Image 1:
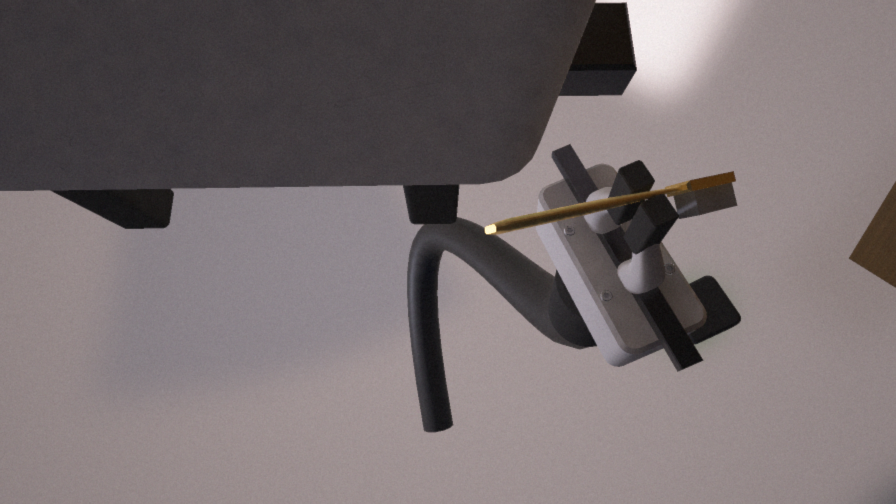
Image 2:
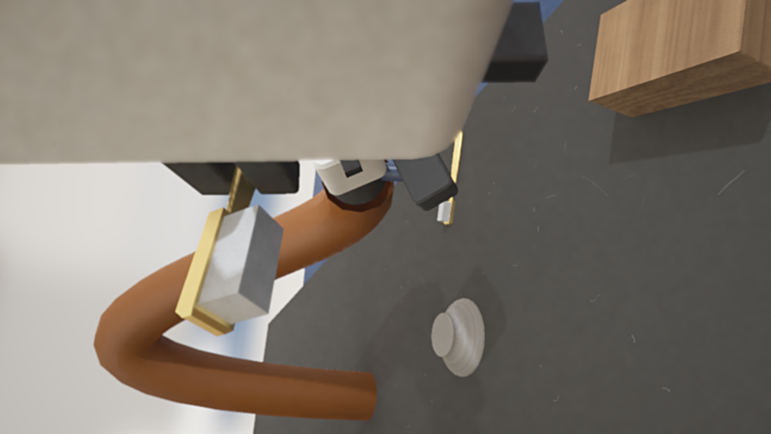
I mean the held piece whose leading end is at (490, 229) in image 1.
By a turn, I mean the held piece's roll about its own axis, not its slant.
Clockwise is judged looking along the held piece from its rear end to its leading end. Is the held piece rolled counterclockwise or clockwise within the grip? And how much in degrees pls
24.6° counterclockwise
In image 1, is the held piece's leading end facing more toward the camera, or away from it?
toward
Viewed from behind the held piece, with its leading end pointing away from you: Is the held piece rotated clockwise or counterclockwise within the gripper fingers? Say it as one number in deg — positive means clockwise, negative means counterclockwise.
-24.6
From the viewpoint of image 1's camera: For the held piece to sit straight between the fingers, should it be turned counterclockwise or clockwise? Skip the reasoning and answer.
counterclockwise
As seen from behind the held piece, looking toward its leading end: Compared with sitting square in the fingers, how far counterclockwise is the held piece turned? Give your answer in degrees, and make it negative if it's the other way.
24.6
